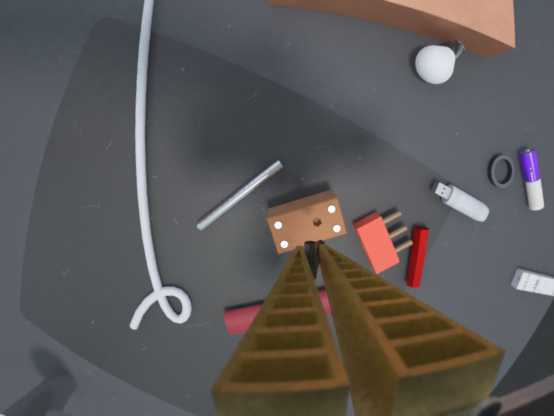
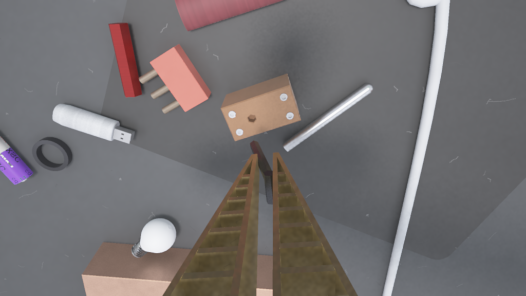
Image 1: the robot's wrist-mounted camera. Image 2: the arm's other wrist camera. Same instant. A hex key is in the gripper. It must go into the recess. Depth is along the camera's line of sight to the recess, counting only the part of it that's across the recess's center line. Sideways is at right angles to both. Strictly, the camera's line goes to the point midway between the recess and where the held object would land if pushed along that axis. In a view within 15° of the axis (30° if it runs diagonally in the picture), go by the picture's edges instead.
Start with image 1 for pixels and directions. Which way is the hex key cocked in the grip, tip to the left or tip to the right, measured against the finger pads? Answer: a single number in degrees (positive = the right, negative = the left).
13.4
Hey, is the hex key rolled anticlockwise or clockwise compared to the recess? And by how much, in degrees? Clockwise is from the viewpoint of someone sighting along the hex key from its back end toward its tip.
Unclear from this view: probably between 28.0 deg clockwise and 3.0 deg anticlockwise. I'd look again from closer, or from another side.
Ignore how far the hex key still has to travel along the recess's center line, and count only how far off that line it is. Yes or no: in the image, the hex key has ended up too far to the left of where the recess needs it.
Yes
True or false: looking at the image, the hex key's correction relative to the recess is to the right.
True
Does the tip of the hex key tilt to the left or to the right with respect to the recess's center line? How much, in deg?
right, 12.4 deg
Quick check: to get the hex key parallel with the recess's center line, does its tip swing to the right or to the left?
left
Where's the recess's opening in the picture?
(317, 222)
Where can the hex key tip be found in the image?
(320, 243)
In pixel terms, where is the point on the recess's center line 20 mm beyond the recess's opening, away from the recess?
(321, 231)
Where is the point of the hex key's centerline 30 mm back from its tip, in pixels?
(312, 268)
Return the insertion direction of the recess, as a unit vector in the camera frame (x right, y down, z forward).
[0.01, -0.20, 0.98]
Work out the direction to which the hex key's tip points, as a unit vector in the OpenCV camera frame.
[0.24, -0.21, 0.95]
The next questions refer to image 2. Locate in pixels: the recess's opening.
(251, 118)
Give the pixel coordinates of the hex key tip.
(253, 144)
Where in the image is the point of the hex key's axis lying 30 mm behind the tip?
(267, 173)
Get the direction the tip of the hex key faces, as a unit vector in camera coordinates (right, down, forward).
[-0.21, -0.42, 0.88]
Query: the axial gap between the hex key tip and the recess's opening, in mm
38 mm
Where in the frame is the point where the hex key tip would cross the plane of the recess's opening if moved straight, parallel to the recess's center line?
(256, 117)
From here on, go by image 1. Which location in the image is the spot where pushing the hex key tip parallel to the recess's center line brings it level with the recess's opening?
(312, 223)
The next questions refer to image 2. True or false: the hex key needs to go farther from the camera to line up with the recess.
True
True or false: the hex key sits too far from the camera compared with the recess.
False
